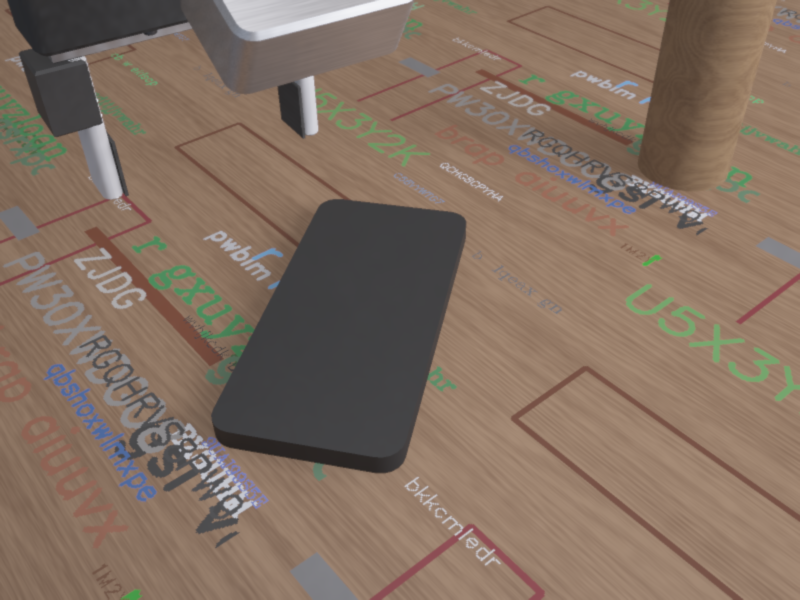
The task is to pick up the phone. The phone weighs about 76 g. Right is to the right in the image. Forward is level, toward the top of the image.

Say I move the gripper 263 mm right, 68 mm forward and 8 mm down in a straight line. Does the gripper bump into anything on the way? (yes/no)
yes
